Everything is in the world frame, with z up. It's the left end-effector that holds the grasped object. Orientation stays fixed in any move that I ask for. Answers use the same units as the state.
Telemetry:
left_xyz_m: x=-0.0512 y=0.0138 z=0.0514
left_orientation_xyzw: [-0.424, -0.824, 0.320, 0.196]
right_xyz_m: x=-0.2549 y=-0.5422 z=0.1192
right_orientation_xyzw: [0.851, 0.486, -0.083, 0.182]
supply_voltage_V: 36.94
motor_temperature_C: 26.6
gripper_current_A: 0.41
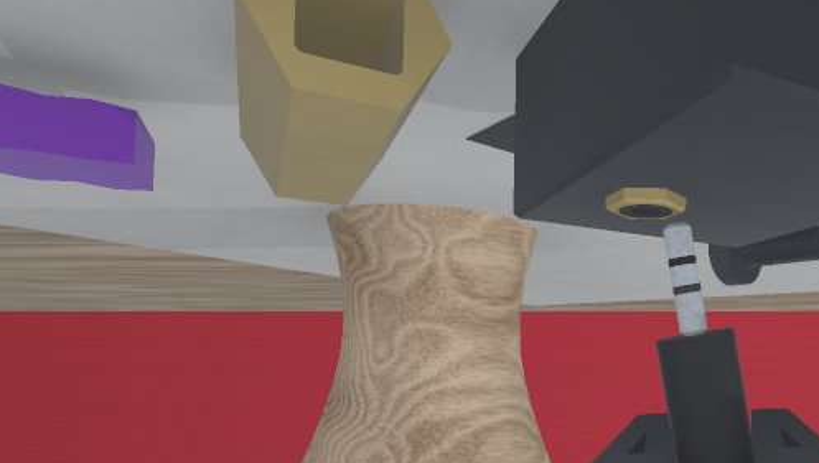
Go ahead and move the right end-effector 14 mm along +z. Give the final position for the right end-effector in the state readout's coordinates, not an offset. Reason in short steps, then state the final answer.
Now at x=-0.2549 y=-0.5422 z=0.1192
Move by x=0.0000 y=0.0000 z=0.0140
x: -0.2549 + 0.0000 = -0.2549
y: -0.5422 + 0.0000 = -0.5422
z: 0.1192 + 0.0140 = 0.1332
Answer: x=-0.2549 y=-0.5422 z=0.1332
